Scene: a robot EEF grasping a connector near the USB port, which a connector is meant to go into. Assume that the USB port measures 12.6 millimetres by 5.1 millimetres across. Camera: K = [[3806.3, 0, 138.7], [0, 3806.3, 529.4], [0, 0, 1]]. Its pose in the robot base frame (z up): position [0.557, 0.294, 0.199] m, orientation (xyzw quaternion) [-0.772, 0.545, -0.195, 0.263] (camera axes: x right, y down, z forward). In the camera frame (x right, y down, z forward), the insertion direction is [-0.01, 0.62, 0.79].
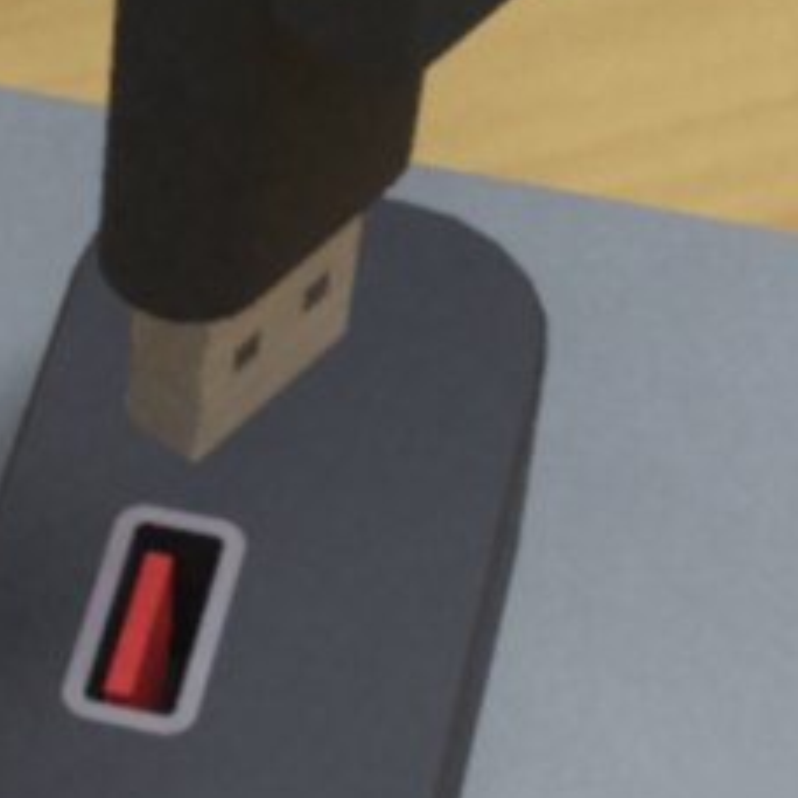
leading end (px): (236, 375)
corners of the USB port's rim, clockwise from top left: (136, 519), (227, 537), (174, 719), (80, 700)
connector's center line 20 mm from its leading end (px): (270, 86)
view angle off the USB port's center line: 37°
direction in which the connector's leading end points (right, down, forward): [-0.06, 0.63, 0.78]
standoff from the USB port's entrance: 21 mm
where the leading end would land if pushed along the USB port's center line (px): (223, 627)
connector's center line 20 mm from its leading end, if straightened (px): (252, 89)
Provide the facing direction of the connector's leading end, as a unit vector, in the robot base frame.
[-0.02, 0.04, -1.00]
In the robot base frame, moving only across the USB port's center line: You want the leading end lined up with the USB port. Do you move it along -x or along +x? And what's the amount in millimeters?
-x, 1 mm
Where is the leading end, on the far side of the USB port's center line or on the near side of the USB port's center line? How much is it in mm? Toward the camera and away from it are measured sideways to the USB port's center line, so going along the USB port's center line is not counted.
0 mm
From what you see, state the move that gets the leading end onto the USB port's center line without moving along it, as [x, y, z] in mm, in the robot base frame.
[-0.6, 3.7, 0.0]
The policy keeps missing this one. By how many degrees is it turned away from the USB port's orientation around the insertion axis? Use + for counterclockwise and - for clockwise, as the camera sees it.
-27°
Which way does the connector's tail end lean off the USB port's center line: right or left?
right
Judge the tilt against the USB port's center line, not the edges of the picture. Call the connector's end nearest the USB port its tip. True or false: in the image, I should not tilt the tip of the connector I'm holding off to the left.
True
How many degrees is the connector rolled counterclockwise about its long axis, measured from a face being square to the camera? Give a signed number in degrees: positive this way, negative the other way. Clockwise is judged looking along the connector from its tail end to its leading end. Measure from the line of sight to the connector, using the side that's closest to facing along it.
-35
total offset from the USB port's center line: 4 mm
